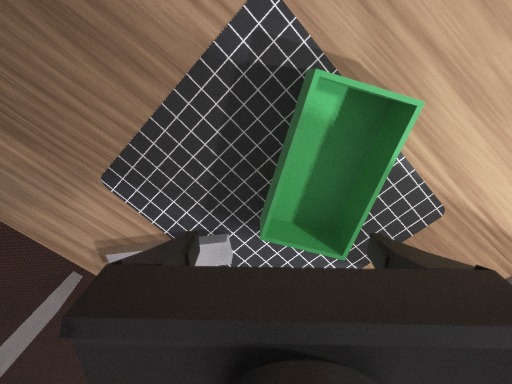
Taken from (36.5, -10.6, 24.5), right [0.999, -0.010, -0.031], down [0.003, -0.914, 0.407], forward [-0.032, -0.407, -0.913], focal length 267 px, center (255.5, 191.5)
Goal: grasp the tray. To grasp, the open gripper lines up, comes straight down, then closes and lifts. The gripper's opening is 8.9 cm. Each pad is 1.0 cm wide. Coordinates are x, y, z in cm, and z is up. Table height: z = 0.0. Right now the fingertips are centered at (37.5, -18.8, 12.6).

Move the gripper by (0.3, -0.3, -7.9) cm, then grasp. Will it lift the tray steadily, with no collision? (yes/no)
no

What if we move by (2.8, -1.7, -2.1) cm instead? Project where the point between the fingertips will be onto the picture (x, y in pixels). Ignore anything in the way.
(325, 245)

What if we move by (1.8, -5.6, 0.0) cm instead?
(308, 319)

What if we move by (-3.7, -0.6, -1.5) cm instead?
(219, 235)
